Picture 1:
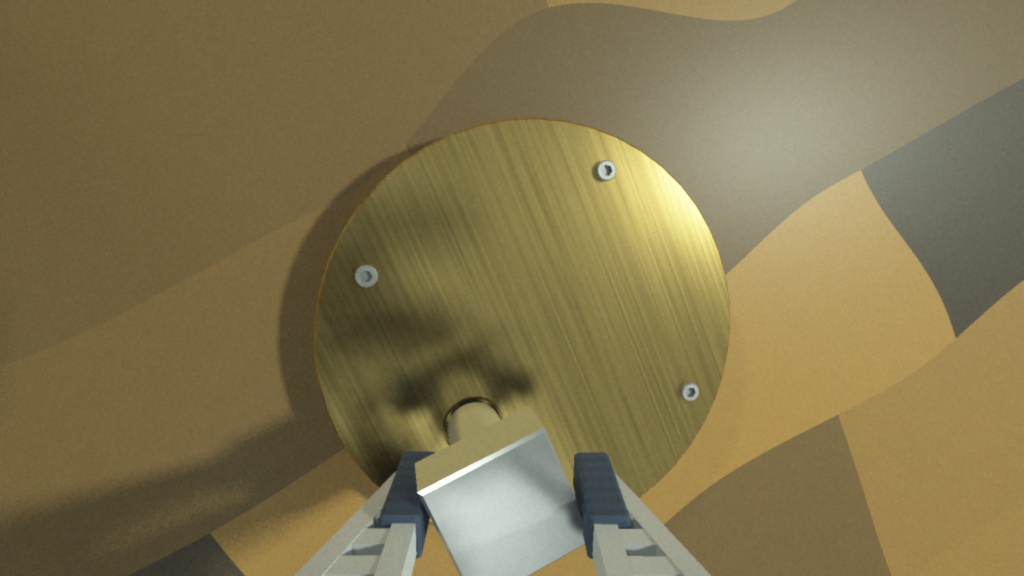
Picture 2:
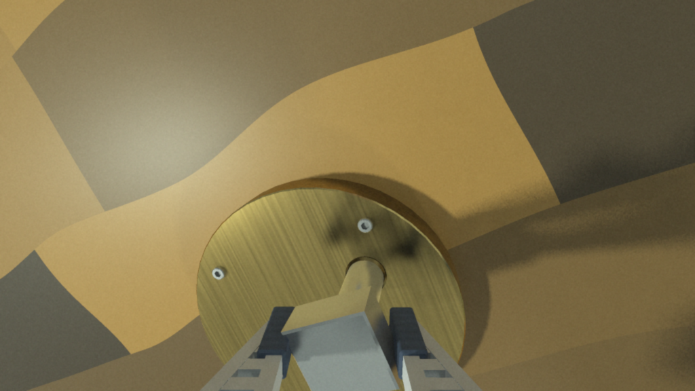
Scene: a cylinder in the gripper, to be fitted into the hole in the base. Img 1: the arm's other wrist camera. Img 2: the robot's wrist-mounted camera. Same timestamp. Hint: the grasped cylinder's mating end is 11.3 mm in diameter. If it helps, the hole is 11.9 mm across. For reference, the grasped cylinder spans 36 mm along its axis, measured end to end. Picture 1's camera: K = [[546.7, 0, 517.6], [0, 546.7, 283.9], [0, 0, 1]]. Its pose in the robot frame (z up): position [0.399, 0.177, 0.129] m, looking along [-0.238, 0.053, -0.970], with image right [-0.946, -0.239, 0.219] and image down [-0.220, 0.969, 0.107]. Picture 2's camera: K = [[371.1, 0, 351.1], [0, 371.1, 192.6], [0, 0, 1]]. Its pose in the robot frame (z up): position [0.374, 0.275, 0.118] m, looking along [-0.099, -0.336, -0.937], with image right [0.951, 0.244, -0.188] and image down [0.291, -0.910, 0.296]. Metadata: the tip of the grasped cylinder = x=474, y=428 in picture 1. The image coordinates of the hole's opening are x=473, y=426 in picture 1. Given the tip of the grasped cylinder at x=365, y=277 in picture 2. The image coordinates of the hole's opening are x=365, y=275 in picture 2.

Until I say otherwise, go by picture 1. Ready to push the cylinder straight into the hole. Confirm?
Yes. It's lined up and straight, so push it straight in.
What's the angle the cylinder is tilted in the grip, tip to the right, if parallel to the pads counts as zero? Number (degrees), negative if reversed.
-11.9
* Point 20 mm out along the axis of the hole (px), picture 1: x=489, y=466
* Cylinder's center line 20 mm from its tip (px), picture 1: x=491, y=470
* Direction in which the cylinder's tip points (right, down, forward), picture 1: [-0.22, -0.11, 0.97]
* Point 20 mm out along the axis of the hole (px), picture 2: x=354, y=314
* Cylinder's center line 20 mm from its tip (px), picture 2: x=353, y=316
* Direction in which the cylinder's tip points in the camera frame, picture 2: [0.19, -0.30, 0.94]
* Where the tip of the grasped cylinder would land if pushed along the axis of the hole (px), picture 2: x=365, y=275
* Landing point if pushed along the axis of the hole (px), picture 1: x=473, y=426
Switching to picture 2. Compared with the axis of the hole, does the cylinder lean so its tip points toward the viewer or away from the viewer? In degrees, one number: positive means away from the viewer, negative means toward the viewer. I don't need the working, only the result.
-0.1
